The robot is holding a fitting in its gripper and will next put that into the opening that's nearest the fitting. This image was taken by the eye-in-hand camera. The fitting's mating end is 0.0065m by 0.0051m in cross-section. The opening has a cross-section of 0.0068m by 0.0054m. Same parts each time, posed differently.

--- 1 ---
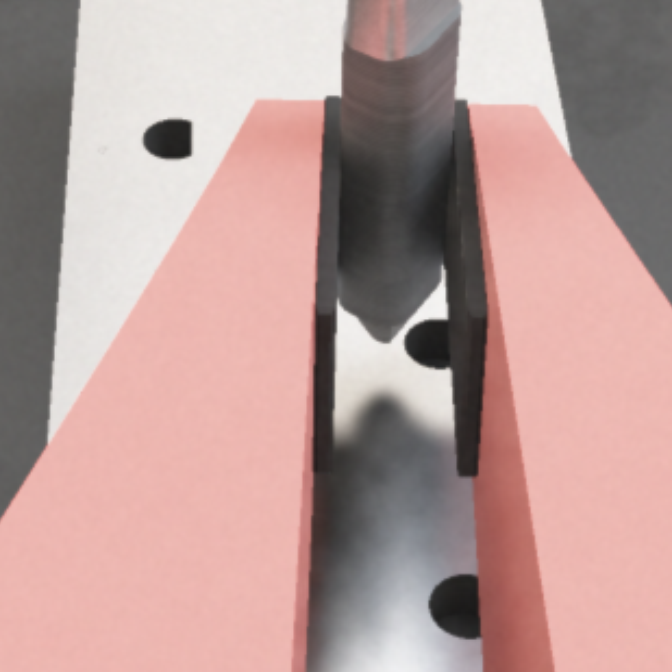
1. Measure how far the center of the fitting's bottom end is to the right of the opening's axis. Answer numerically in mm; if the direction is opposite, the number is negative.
-4.9
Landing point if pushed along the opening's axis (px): (386, 367)
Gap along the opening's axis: 5.2 mm

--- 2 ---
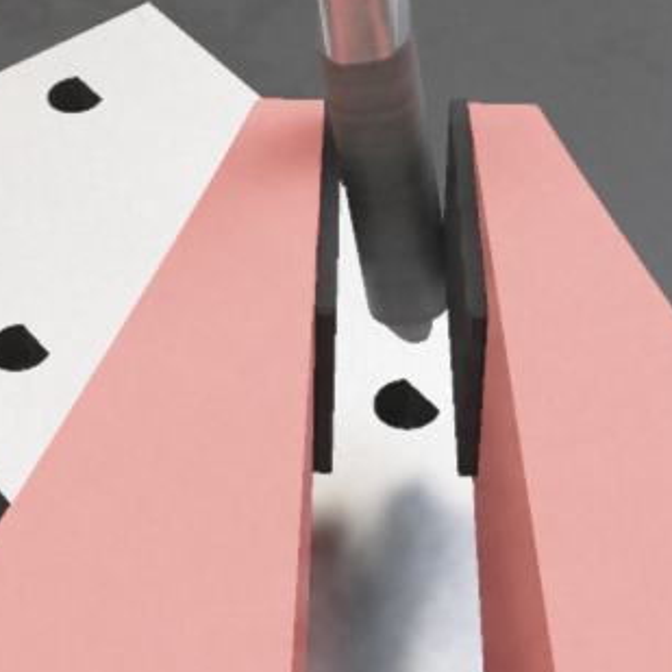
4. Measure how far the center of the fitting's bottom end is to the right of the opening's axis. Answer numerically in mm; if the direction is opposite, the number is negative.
1.0
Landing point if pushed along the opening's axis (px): (417, 412)
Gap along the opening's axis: 11.7 mm

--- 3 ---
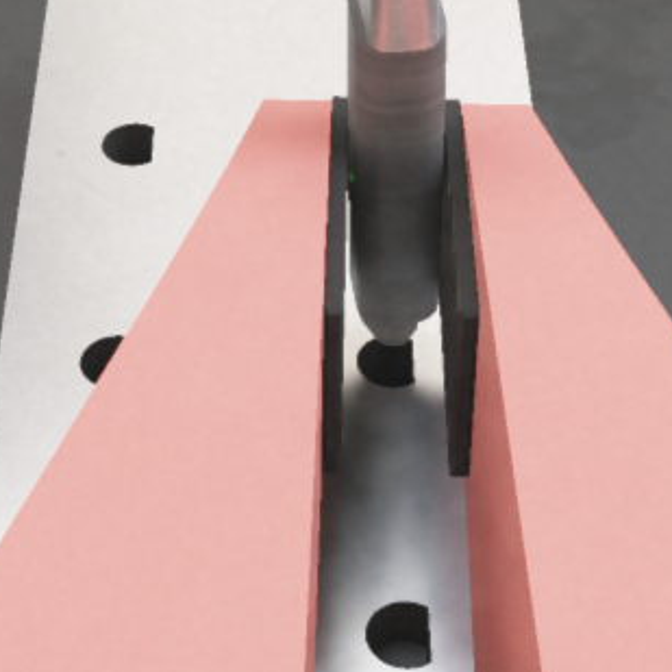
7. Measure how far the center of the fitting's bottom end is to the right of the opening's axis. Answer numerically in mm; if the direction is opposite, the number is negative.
-0.1
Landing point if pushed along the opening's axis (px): (392, 350)
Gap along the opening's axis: 2.6 mm

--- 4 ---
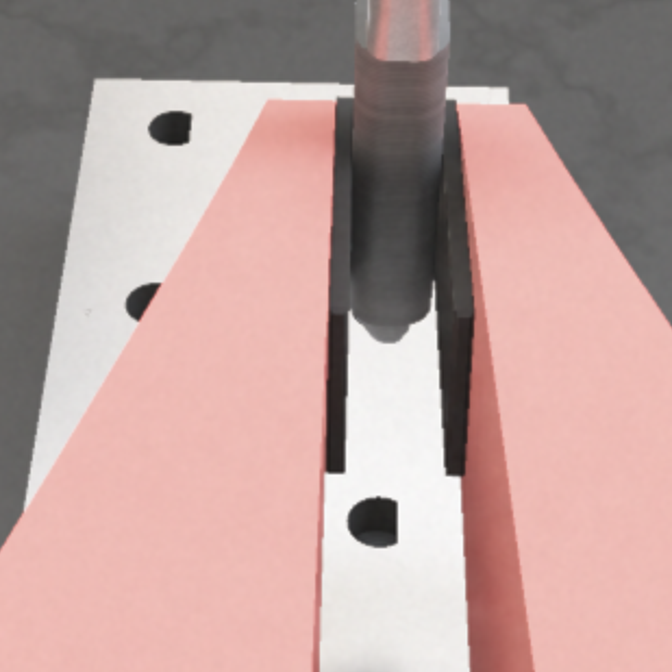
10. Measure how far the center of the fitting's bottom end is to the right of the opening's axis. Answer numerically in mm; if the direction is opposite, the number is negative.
0.0
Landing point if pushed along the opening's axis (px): (379, 521)
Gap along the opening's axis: 28.8 mm

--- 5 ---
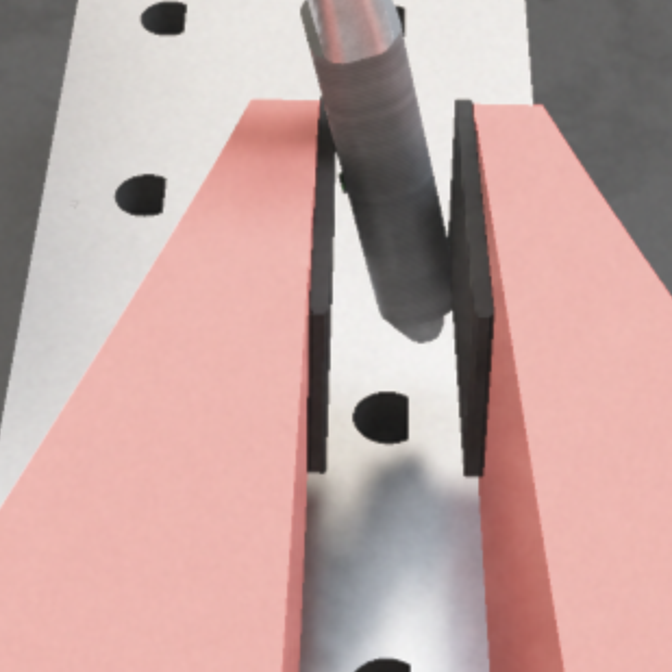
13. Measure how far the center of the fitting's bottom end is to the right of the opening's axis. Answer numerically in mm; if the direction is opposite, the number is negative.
3.1
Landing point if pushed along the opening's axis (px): (420, 399)
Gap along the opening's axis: 9.9 mm

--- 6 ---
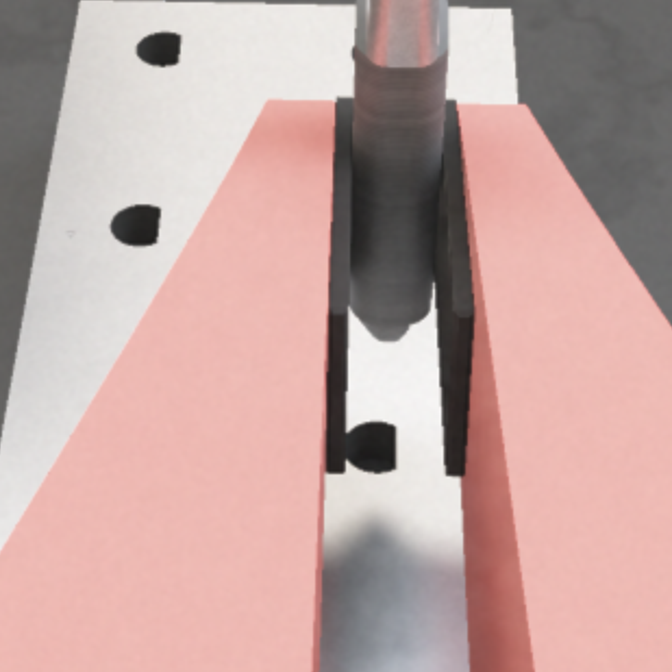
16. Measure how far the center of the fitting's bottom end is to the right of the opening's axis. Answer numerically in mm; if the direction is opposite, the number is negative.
0.6
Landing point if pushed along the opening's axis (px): (383, 432)
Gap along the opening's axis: 14.9 mm

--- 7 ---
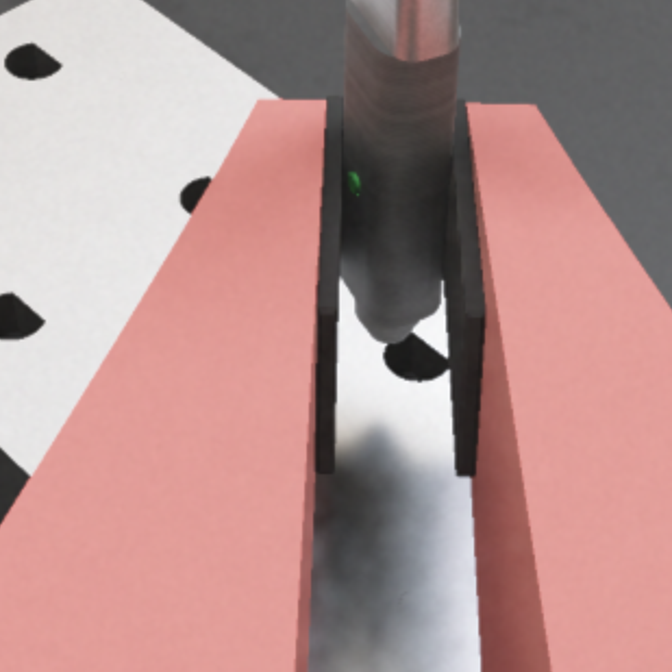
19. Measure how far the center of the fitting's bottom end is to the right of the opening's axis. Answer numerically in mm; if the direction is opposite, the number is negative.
-2.9
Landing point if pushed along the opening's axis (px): (385, 384)
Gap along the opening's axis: 7.6 mm

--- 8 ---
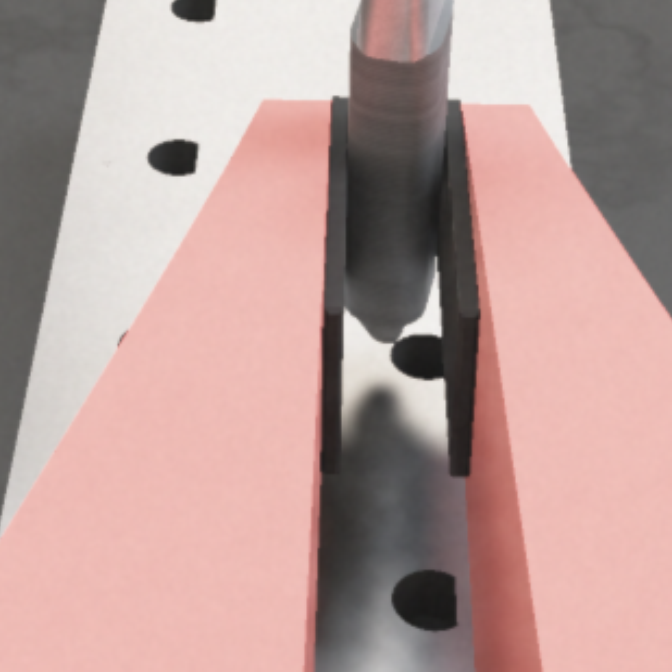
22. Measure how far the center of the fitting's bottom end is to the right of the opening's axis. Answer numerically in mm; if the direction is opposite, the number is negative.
-3.7
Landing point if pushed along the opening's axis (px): (385, 361)
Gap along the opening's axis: 4.0 mm
